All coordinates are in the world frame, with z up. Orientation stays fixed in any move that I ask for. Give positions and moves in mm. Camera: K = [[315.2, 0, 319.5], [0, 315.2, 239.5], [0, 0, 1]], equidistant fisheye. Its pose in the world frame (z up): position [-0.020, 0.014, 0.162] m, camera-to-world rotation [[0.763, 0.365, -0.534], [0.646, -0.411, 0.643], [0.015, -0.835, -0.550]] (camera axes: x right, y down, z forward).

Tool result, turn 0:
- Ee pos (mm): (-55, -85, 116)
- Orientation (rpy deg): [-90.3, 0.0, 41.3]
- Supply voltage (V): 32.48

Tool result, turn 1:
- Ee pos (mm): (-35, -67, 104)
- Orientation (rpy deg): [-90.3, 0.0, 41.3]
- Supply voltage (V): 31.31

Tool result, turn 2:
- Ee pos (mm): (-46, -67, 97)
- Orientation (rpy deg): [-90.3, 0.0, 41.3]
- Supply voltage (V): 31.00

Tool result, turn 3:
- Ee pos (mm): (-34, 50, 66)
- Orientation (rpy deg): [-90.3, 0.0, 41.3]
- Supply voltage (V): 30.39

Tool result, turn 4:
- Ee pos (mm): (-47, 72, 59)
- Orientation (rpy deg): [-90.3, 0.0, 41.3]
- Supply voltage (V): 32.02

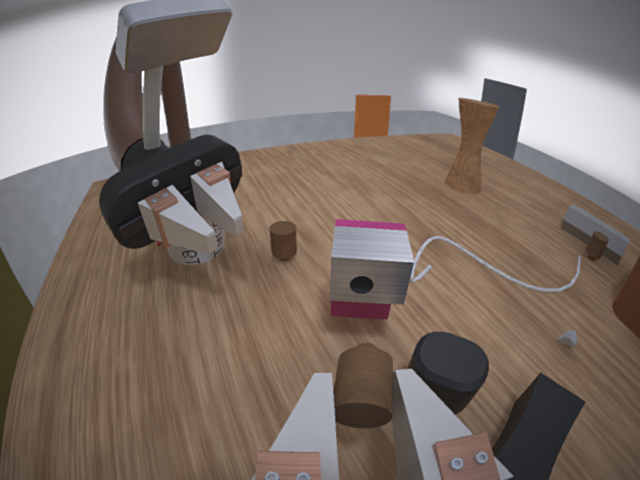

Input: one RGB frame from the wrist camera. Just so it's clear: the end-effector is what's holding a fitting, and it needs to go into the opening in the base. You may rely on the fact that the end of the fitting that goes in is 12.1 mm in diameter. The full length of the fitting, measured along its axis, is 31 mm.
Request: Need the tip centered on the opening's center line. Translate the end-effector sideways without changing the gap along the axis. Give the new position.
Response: (-48, 71, 57)
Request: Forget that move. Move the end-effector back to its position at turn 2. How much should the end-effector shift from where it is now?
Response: (1, -139, 38)
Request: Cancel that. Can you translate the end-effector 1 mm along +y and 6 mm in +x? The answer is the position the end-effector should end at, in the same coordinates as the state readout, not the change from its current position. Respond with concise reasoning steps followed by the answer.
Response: Now at (-47, 72, 59)
Move by (6, 1, 0)
x: -47 + 6 = -41
y: 72 + 1 = 73
z: 59 + 0 = 59
=> (-41, 73, 59)
